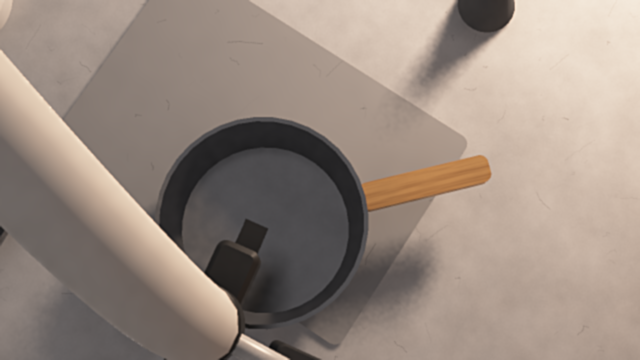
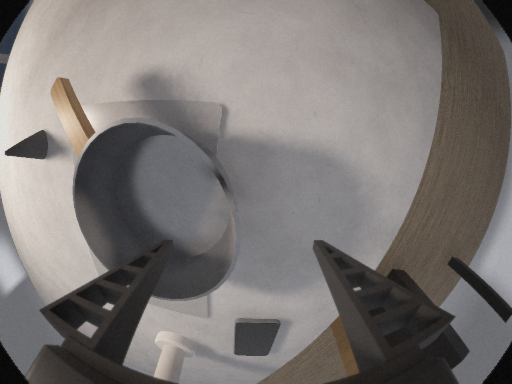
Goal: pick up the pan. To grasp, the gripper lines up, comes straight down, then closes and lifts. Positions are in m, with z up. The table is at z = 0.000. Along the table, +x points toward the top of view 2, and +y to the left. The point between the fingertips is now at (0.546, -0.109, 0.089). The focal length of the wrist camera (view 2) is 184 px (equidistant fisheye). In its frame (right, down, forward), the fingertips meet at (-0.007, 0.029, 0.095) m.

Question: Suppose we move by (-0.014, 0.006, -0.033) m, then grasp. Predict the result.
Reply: It swings in the fingers, since they grip too far from its center of mass.
